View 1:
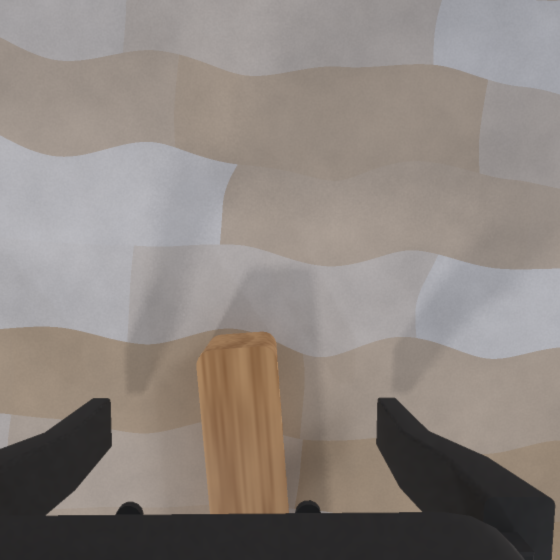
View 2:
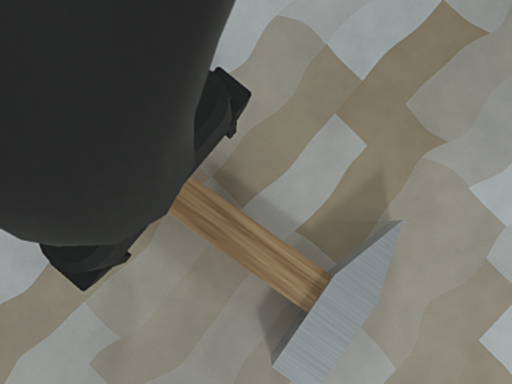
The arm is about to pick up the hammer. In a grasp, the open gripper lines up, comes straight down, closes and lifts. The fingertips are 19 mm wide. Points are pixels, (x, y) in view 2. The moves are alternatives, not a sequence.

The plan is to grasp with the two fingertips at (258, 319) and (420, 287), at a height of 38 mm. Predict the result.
The fingers miss it, and close on air.

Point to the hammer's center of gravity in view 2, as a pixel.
(325, 305)

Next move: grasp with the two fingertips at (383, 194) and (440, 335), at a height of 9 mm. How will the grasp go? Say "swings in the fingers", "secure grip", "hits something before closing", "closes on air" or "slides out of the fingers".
swings in the fingers
